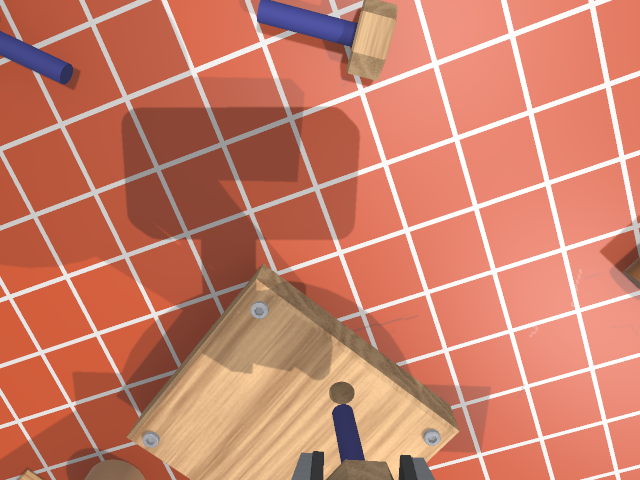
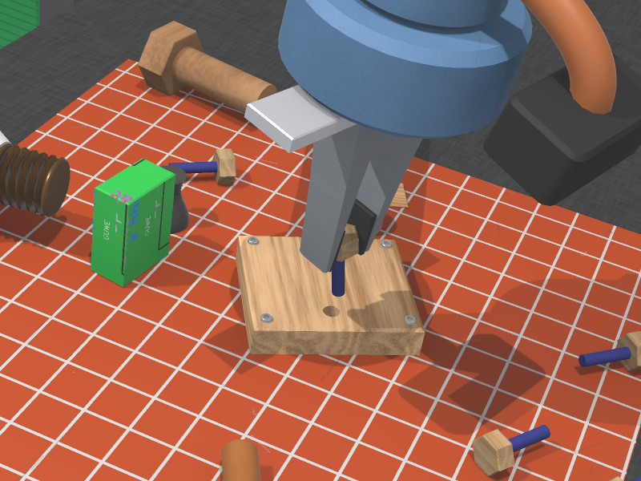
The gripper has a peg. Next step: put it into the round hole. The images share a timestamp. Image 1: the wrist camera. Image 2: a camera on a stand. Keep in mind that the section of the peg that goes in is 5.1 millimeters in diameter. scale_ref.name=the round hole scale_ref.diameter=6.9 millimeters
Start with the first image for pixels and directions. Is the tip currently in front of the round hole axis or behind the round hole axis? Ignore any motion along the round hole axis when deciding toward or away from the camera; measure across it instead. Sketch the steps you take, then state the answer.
The first image: tip at (342, 412), round hole at (341, 393)
The second image: tip at (338, 292), round hole at (331, 311)
Let g be the gap along the axis, d the offset away from the first image's camera, and s the offset to the right in the first image
s ≈ 0.2 mm
In the first image it looks 4.6 mm out along the axis: 0.55 g + 0.84 d = 4.6
In the second image it looks 7.8 mm out along the axis: 0.78 g + 0.35 d - 0.52 s = 7.8
Solving: g = 10.9 mm, d = -1.6 mm
=> in front
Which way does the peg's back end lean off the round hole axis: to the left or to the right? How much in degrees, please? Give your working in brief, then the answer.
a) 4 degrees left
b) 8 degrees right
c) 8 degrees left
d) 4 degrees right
Tip at (342, 412)
10 mm back along its center line: (349, 442)
If it were straight, that would be at (342, 440)
The difference has a component of 6.2 px to the right
At about 4.49 px/mm, that's 6.2 / 4.49 = 1.4 mm
Its back end leans asin(1.4 / 10) = 8° that way, so its tip points to the left
=> b
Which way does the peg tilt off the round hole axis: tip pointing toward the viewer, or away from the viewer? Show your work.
Tip at (342, 412)
10 mm back along its center line: (349, 442)
If it were straight, that would be at (342, 440)
The difference has a component of 3.0 px away from the viewer
At about 3.8 px/mm, that's 3.0 / 3.8 = 0.8 mm
Its back end leans asin(0.8 / 10) = 5° that way, so its tip points toward the viewer
=> toward
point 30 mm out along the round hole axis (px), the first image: (342, 476)
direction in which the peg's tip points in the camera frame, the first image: [-0.10, -0.35, 0.93]
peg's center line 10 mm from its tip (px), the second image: (338, 273)
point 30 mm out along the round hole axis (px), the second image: (342, 251)
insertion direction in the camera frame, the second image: [-0.14, 0.80, 0.58]
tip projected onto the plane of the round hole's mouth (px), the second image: (334, 313)
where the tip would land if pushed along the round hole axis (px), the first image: (342, 387)
